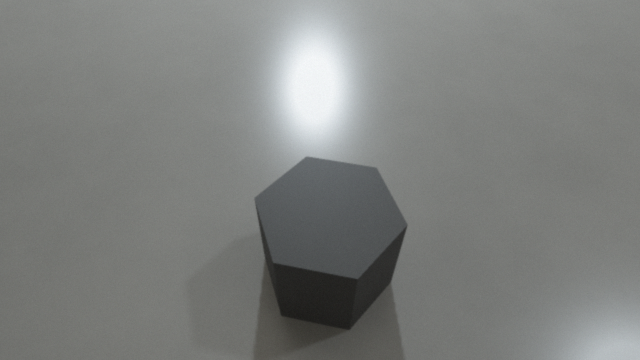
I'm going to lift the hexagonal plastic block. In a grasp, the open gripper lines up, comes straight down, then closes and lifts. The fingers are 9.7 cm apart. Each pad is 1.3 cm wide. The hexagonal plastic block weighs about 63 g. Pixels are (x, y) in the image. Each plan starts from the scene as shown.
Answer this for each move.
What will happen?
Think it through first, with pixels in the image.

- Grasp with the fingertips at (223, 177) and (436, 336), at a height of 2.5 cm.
Way in: clear.
The fingers overlap it by 1.5 cm from their tips.
Width at the pads: 4.4 cm
Once gripped, the pads press on it head-on.
Weight: about 63 g
Center of mass: (327, 243), 0.6 cm horizontally from the middle of where it's gripped
The pads can hold that.
Answer: It's held firmly, and lifts cleanly.

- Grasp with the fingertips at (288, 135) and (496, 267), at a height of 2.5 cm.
Way in: clear.
The fingers overlap it by 1.6 cm from their tips.
They meet a corner or a slope.
That's too steep for friction to hold.
Answer: It slips out as the fingers close.

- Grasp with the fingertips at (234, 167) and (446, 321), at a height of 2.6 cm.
Way in: clear.
The fingers overlap it by 1.5 cm from their tips.
Width at the pads: 4.4 cm
Once gripped, the pads press on it head-on.
Weight: about 63 g
Center of mass: (327, 243), 0.0 cm horizontally from the middle of where it's gripped
The pads can hold that.
Answer: It's held firmly, and lifts cleanly.

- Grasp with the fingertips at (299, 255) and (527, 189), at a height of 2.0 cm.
Way in: a finger hits the hexagonal plastic block at (302, 240).
Answer: A finger hits the hexagonal plastic block on the way in.

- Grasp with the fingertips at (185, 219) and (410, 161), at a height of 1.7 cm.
Way in: clear.
The fingers overlap it by 2.4 cm from their tips.
They meet a corner or a slope.
That's too steep for friction to hold.
Answer: It slips out as the fingers close.
